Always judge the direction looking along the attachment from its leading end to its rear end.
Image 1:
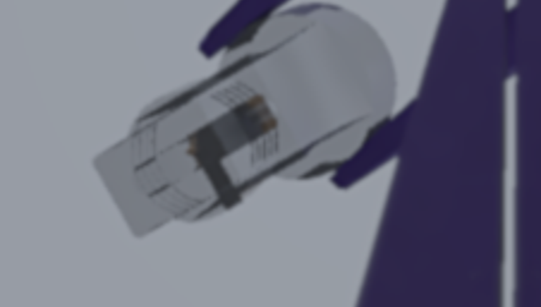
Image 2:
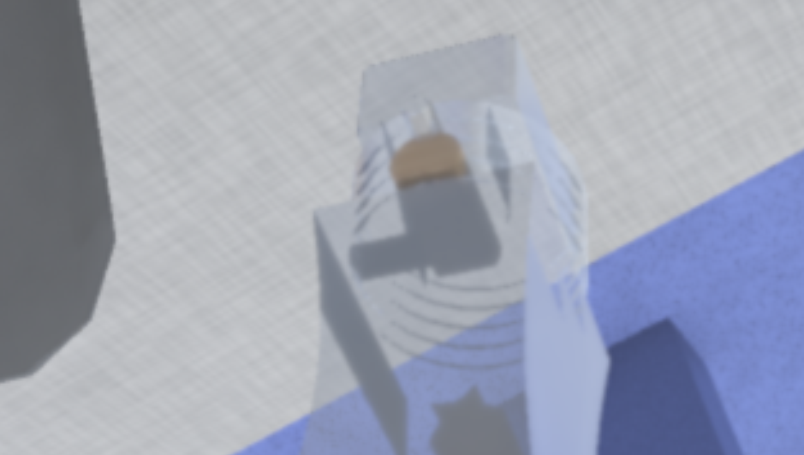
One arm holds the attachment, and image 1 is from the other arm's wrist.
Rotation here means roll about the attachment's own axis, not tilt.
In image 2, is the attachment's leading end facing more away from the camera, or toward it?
away
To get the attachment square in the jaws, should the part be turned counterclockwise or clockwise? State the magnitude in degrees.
counterclockwise, 16°
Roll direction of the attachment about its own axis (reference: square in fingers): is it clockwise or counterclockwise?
clockwise
